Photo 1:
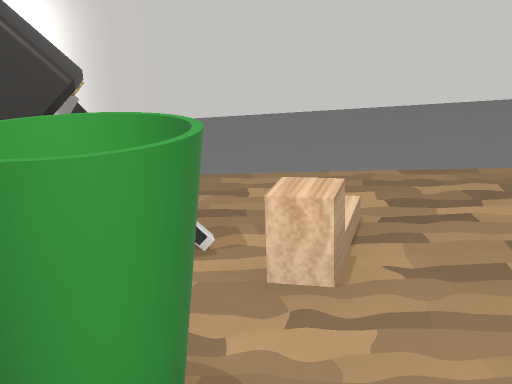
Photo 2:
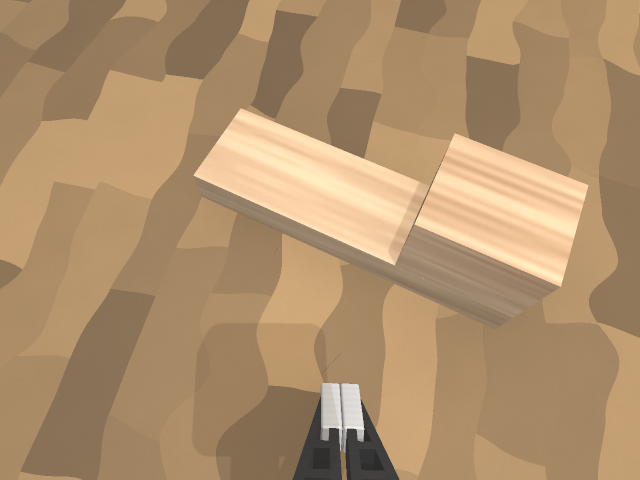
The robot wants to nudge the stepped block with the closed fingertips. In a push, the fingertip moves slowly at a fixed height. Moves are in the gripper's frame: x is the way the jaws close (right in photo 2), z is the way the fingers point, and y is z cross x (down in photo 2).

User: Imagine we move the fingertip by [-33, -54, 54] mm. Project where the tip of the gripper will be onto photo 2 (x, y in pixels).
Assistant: [255, 185]

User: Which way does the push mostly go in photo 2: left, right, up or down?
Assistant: up

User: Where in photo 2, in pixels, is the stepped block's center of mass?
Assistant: [406, 218]

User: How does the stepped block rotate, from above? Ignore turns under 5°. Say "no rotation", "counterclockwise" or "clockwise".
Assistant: clockwise
